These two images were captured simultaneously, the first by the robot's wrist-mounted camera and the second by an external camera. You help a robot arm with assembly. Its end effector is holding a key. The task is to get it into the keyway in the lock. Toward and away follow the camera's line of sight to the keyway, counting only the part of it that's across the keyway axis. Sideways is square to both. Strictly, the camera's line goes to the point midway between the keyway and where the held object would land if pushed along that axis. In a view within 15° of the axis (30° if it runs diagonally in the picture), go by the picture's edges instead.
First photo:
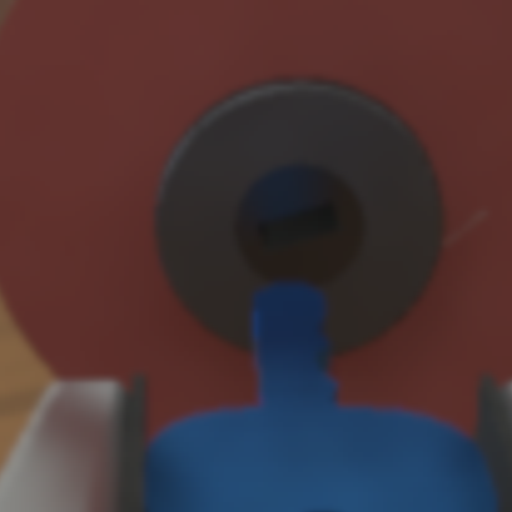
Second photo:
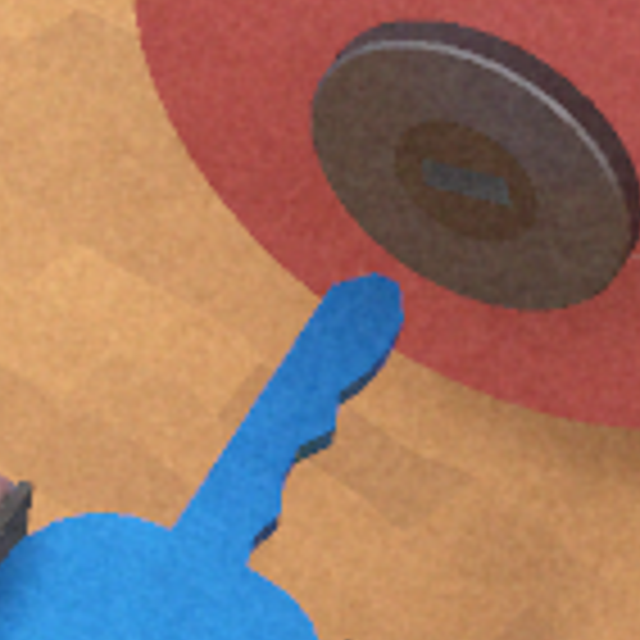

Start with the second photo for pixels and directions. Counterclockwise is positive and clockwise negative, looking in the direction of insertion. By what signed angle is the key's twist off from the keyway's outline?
-18°

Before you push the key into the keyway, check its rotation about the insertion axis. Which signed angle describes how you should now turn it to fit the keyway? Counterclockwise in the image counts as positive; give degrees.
+18°

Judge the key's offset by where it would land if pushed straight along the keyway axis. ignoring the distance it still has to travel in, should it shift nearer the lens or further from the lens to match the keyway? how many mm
nearer the lens, 3.3 mm

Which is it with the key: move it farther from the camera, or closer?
Move it closer to the camera, 3.3 mm.

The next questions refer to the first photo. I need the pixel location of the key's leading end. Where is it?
(289, 294)

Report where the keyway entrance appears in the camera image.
(299, 227)

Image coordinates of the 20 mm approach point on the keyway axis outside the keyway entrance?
(306, 298)

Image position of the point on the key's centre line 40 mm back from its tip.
(315, 477)

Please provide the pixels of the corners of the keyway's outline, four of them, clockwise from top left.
(257, 224), (332, 201), (341, 229), (267, 252)

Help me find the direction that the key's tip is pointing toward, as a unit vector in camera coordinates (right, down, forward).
[0.00, -0.42, 0.91]

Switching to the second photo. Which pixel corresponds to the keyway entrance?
(465, 181)

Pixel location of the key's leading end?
(385, 287)

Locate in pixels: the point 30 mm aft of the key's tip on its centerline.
(212, 557)

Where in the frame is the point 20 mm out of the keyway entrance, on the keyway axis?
(352, 348)

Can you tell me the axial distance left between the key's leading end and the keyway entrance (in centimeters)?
1.10 cm

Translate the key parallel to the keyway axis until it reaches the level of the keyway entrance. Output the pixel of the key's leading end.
(446, 198)

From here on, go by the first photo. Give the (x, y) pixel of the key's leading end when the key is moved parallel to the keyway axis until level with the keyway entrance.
(286, 256)

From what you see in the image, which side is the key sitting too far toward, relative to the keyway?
The left
